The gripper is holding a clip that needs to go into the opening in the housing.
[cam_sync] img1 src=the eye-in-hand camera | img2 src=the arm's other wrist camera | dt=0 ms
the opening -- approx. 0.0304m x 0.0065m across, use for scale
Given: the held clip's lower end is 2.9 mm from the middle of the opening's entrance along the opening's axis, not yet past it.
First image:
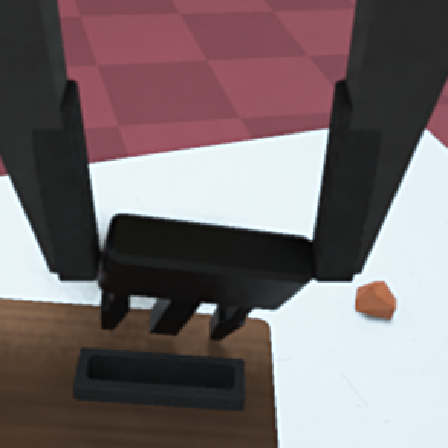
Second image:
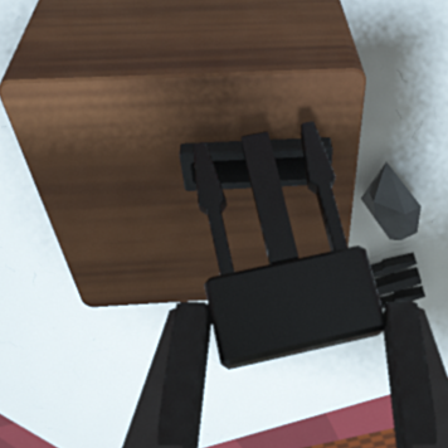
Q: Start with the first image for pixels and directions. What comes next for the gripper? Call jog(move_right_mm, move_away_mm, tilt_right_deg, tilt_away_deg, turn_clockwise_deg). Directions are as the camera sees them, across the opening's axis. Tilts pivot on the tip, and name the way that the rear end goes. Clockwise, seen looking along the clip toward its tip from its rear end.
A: jog(0.4, -10.7, -9, 27, 3)
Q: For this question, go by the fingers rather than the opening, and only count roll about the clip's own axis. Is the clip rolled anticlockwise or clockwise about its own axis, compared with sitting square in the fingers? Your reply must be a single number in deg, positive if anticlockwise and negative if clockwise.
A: -2
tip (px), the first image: (163, 323)
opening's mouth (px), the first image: (161, 371)
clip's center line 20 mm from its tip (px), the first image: (181, 296)
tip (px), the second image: (254, 138)
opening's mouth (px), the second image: (257, 170)
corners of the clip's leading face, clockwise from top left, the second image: (192, 144), (314, 120), (313, 133), (195, 155)
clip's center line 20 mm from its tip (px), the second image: (275, 224)
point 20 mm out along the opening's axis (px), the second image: (262, 229)
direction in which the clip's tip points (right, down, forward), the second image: [-0.23, -0.94, 0.23]
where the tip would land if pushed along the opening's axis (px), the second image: (253, 130)
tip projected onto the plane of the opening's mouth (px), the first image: (162, 332)
